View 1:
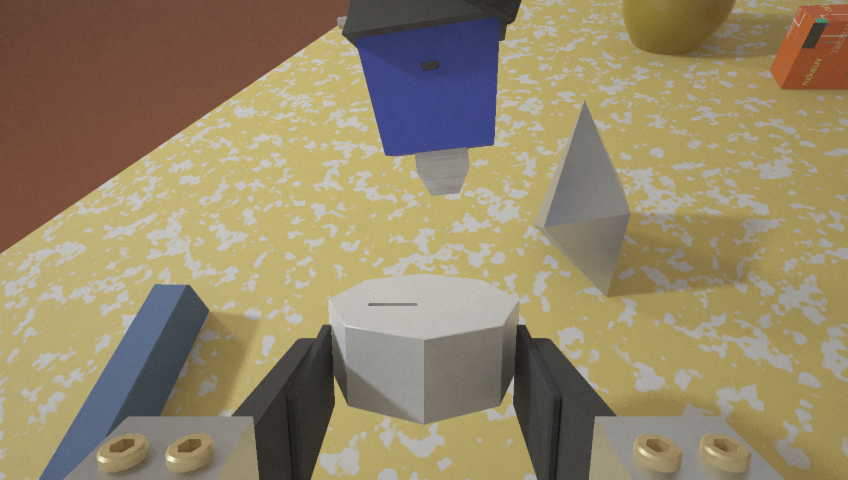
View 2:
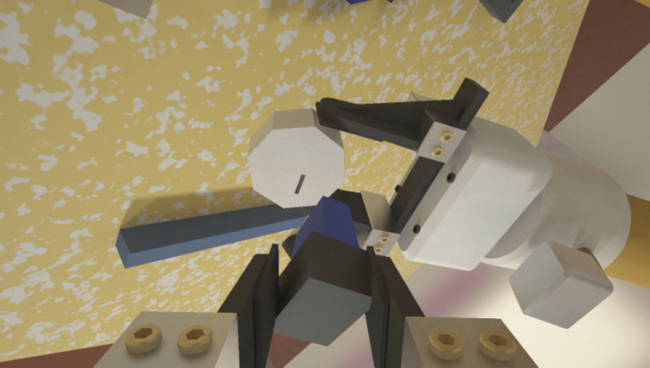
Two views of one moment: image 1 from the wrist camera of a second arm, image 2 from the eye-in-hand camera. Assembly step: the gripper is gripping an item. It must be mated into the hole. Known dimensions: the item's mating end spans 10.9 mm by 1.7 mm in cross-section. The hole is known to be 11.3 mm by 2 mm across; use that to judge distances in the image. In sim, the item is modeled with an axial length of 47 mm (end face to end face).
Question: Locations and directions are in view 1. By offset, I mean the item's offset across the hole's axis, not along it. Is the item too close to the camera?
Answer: Yes.

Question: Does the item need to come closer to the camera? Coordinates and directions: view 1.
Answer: No.

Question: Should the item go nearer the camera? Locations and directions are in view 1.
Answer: No

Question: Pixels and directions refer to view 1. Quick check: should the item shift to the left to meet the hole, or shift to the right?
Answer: It should shift to the left.

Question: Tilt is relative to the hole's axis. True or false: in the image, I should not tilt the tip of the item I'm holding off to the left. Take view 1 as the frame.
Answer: False

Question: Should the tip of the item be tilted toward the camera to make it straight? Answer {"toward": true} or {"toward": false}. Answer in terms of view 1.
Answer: {"toward": false}
